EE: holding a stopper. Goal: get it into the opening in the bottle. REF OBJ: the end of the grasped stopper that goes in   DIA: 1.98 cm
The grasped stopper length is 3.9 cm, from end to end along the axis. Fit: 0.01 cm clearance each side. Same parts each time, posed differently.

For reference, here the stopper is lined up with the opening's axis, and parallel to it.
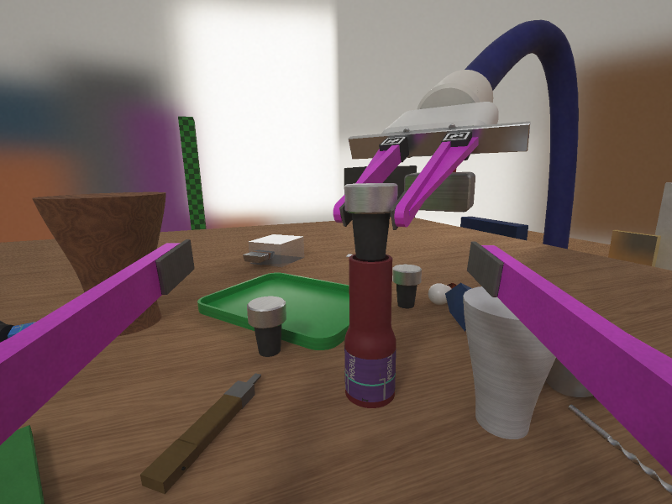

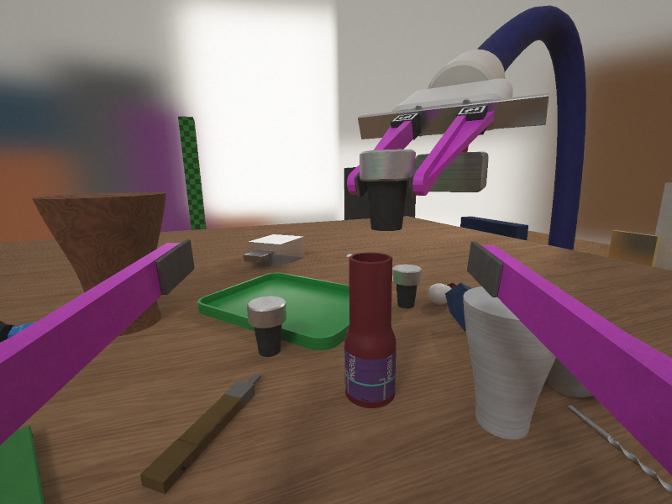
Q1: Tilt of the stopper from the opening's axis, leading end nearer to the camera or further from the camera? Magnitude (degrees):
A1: 0 degrees
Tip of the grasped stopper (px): (386, 228)
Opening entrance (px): (370, 257)
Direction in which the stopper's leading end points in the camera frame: [0.02, 0.97, 0.22]

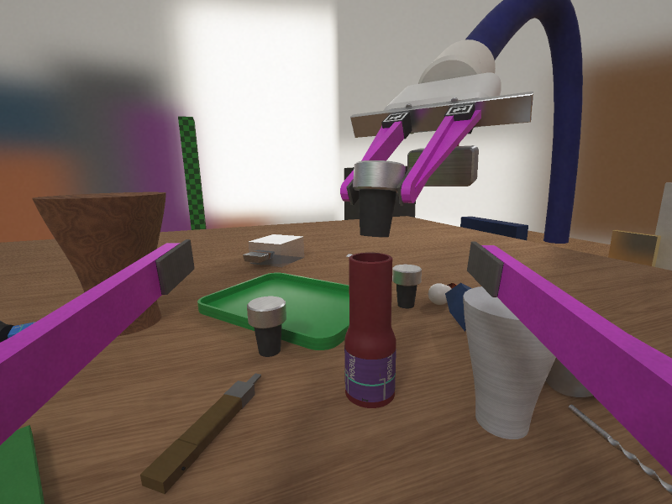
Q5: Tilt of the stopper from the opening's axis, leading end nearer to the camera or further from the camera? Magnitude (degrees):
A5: 7 degrees nearer
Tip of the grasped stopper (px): (374, 235)
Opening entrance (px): (370, 257)
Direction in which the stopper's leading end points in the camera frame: [-0.06, 0.99, 0.12]

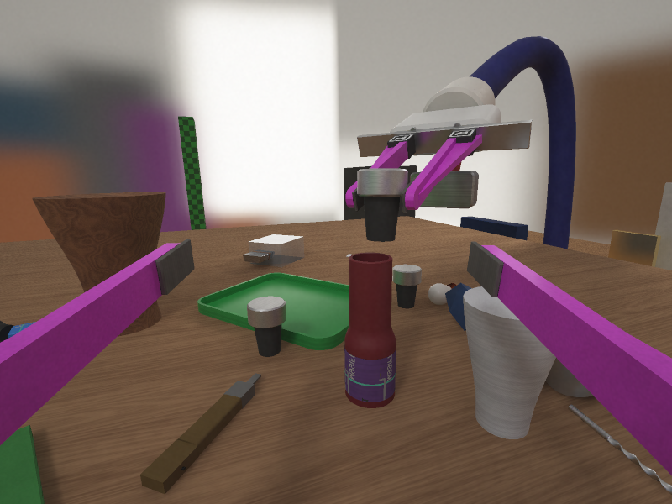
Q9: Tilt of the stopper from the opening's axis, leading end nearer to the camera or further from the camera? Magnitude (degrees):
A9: 3 degrees nearer
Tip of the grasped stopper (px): (380, 239)
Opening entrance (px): (370, 257)
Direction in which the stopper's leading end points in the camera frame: [0.00, 0.98, 0.19]

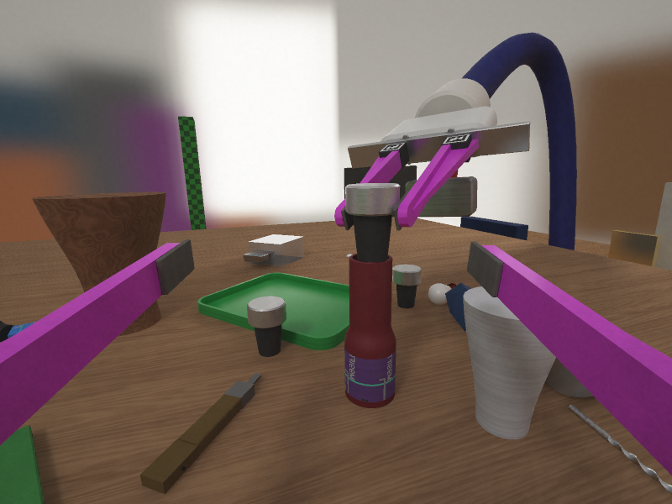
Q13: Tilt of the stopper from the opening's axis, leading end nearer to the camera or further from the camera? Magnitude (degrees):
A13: 2 degrees further
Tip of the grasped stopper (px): (372, 258)
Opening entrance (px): (370, 257)
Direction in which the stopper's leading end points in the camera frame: [0.03, 0.97, 0.25]

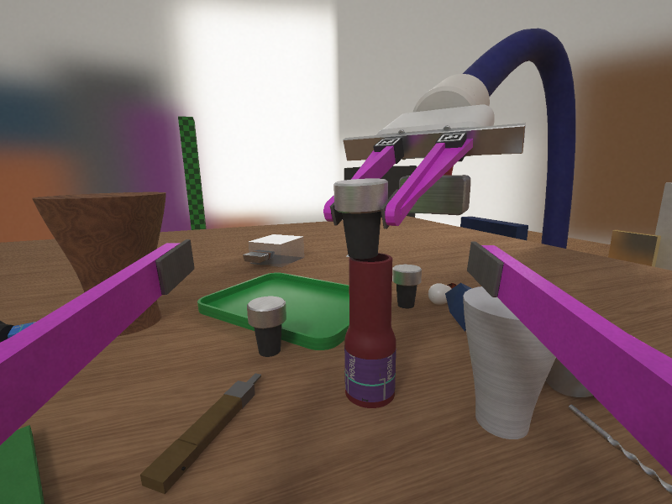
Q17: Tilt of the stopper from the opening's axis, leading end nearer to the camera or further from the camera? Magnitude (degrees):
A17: 4 degrees further
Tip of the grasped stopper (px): (362, 254)
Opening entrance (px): (370, 257)
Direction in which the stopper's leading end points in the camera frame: [0.06, 0.96, 0.29]

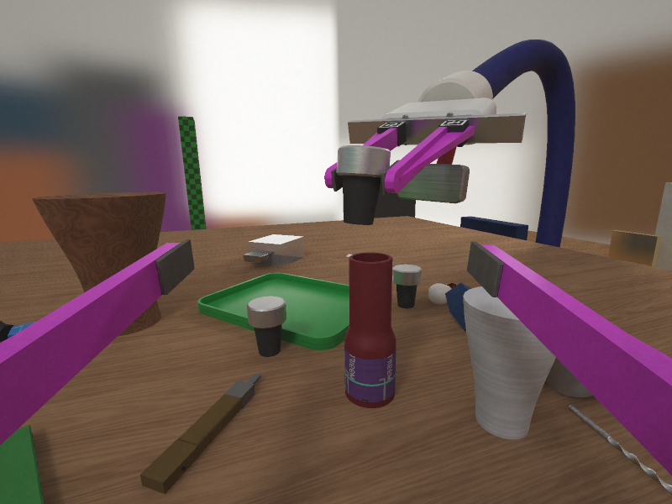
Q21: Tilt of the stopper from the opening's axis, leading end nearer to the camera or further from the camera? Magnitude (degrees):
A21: 3 degrees nearer
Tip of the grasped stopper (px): (358, 223)
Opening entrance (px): (370, 257)
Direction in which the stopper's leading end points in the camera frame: [-0.07, 0.98, 0.19]

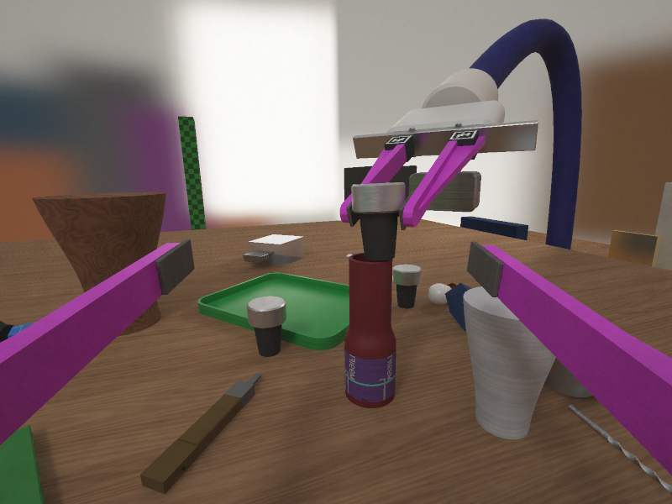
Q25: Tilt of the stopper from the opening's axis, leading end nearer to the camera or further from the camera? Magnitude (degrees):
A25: 1 degree nearer
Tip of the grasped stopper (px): (379, 257)
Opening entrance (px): (370, 257)
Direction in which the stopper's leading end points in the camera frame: [0.05, 0.98, 0.20]
